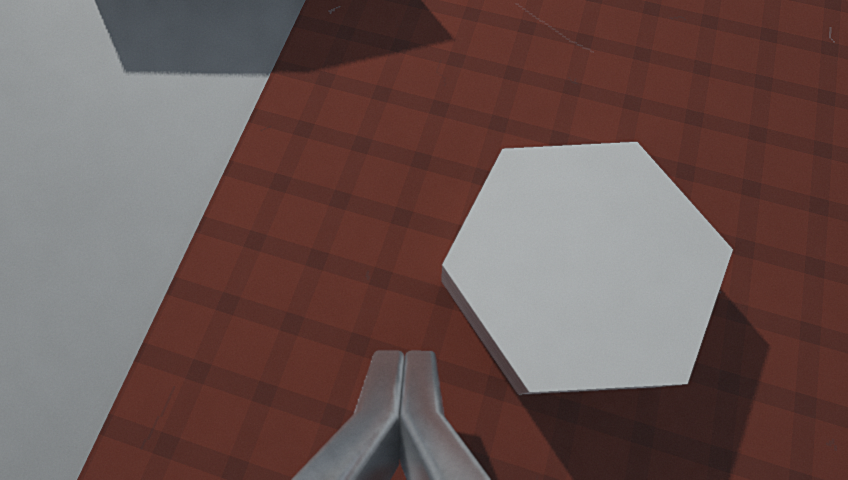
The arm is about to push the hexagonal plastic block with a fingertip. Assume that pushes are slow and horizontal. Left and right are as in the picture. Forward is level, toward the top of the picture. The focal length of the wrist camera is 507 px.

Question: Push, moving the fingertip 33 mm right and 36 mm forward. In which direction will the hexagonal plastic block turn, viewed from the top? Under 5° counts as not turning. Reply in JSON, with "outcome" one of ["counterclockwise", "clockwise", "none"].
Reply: {"outcome": "clockwise"}

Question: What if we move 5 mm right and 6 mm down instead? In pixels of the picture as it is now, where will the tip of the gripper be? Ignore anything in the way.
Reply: (424, 379)

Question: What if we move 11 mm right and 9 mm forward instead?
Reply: (441, 344)
